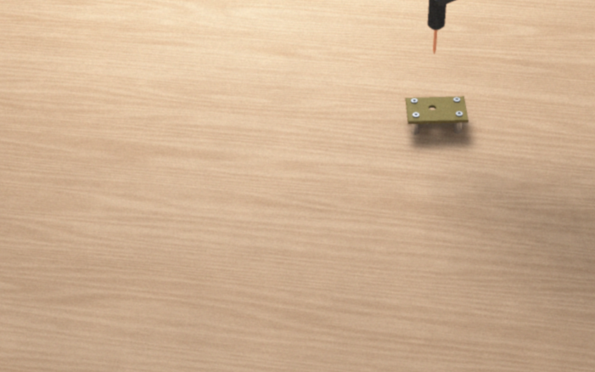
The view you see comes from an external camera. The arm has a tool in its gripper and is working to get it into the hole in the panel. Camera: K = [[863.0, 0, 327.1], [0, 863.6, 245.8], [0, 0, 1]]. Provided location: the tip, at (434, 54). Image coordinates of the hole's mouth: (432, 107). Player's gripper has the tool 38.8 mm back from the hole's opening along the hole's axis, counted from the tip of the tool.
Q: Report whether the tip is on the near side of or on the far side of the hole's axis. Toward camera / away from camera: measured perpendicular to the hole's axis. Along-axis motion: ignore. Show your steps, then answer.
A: Tip at (434, 54), hole at (432, 107)
Gap along the axis ≈ 38.8 mm
Pushed straight in, it lands at (430, 104)
Its miss has a component of 3.2 px to the far side
Scale that way ≈ 0.91 px/mm
Offset = 3.2 / 0.91 = 3.5 mm
=> Far side
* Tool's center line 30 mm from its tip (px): (436, 11)
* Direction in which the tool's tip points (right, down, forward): [0.03, 0.69, 0.72]
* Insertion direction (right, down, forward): [0.03, 0.70, 0.72]
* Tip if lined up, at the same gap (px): (435, 57)
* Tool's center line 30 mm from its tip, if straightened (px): (436, 11)
